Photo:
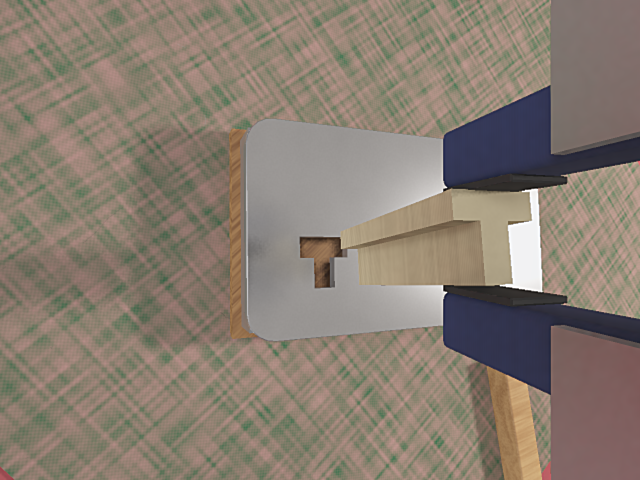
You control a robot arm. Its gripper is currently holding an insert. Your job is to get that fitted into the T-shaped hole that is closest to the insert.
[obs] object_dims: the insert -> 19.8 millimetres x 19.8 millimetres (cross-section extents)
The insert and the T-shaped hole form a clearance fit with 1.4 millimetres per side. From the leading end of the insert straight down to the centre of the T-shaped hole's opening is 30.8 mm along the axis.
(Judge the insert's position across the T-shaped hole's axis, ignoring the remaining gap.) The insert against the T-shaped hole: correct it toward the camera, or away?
toward the camera
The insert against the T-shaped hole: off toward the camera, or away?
away
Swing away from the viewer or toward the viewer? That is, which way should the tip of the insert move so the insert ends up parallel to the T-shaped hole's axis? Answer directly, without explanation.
Toward
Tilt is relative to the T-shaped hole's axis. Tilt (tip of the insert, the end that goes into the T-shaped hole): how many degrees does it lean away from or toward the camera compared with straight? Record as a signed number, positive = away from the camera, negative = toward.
5°
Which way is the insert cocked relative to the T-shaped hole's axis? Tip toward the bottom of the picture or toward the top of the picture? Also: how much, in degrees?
Down, 3 degrees
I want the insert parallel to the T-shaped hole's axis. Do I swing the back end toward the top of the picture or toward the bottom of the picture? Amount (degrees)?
Down, 3 degrees
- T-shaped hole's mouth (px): [324, 262]
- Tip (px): [366, 258]
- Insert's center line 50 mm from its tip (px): [446, 245]
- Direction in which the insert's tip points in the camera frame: [-0.28, 0.11, 0.95]
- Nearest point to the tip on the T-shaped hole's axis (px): [355, 262]
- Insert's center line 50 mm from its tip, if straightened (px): [460, 255]
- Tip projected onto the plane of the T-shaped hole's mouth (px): [333, 258]
